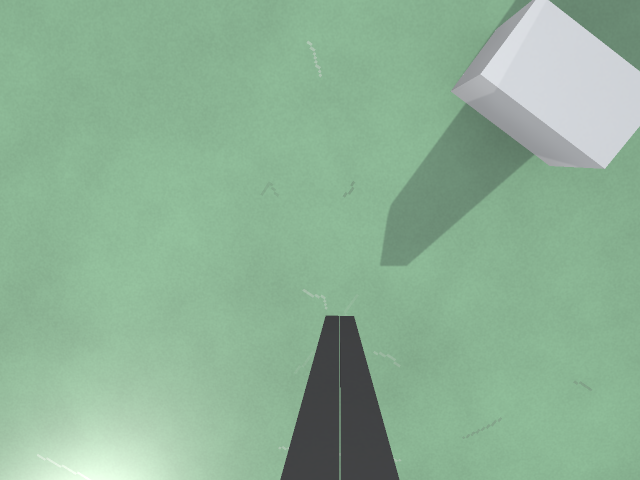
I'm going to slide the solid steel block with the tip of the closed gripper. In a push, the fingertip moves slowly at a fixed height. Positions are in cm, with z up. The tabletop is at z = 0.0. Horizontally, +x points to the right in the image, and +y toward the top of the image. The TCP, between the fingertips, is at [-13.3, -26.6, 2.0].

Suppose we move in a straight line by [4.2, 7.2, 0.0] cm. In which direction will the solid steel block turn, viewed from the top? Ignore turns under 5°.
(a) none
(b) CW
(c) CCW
b
